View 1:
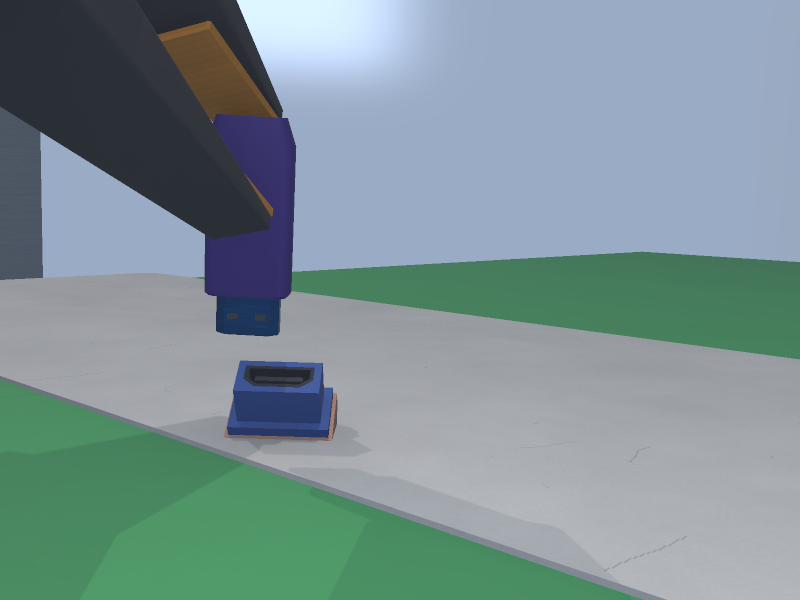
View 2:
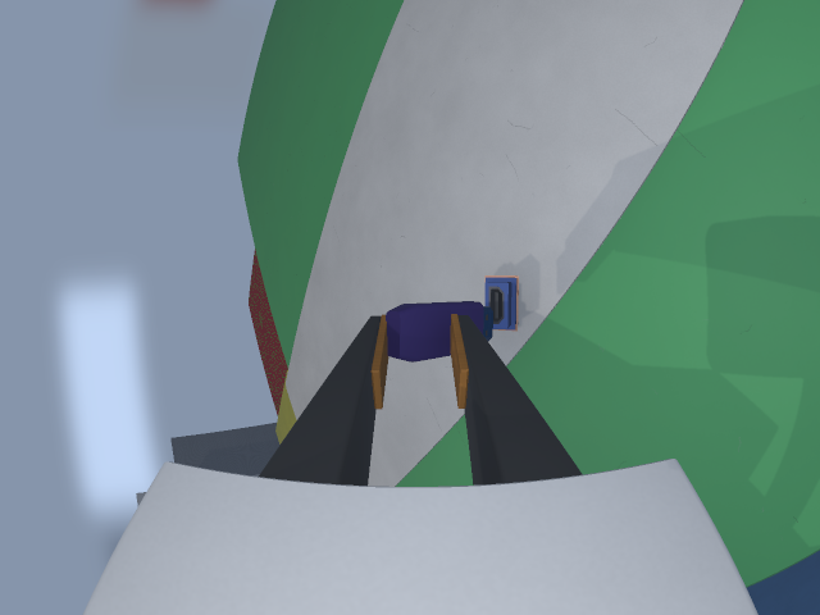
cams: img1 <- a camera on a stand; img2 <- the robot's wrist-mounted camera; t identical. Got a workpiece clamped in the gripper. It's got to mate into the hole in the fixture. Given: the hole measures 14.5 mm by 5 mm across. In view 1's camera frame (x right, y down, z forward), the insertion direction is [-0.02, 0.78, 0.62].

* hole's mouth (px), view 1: (278,376)
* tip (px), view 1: (247,333)
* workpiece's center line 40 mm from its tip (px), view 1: (251,153)
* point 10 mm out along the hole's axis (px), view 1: (275,344)
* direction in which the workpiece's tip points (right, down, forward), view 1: [-0.06, 0.98, 0.20]
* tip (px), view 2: (489,323)
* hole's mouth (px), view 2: (496,305)
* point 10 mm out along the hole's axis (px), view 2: (492,307)
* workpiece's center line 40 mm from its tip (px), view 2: (411,332)
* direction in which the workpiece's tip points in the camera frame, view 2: [0.78, -0.04, 0.63]
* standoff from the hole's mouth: 12.5 mm
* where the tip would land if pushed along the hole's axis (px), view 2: (494,320)
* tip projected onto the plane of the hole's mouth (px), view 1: (252,373)

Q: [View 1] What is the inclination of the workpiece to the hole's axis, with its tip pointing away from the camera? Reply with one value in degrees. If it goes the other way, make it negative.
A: -26

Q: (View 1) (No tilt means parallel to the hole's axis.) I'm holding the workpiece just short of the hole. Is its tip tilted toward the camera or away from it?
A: Toward the camera.

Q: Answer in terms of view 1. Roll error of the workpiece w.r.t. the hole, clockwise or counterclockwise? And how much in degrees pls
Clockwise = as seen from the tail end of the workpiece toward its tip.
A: 0°

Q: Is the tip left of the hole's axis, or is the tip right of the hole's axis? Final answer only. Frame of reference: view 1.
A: left

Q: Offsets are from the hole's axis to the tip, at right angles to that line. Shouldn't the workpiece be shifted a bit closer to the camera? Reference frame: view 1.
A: Yes

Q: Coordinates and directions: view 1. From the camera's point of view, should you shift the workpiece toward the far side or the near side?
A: The near side

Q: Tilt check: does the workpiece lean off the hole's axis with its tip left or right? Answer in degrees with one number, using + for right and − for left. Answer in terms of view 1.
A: -7

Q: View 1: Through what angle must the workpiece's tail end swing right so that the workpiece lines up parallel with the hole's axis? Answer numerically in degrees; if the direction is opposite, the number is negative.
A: -7
